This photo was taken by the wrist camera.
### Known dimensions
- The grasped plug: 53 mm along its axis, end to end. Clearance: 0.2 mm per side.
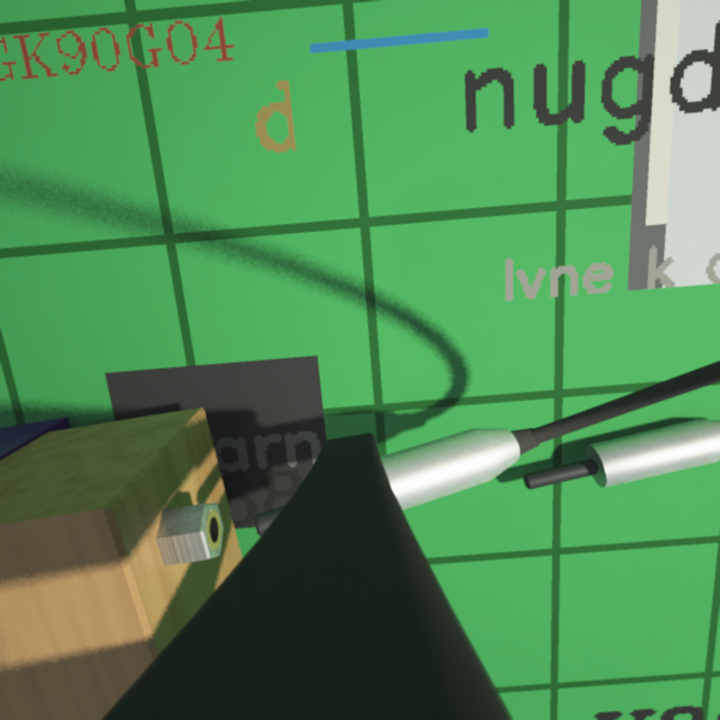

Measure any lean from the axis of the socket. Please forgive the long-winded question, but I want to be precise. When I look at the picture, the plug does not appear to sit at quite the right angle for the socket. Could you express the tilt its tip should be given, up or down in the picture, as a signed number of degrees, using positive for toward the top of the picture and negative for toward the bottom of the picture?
+9°

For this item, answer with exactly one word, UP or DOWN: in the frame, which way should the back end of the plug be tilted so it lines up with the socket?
DOWN

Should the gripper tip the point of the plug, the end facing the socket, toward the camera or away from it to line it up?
Away from it

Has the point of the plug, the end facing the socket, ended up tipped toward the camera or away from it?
Toward the camera
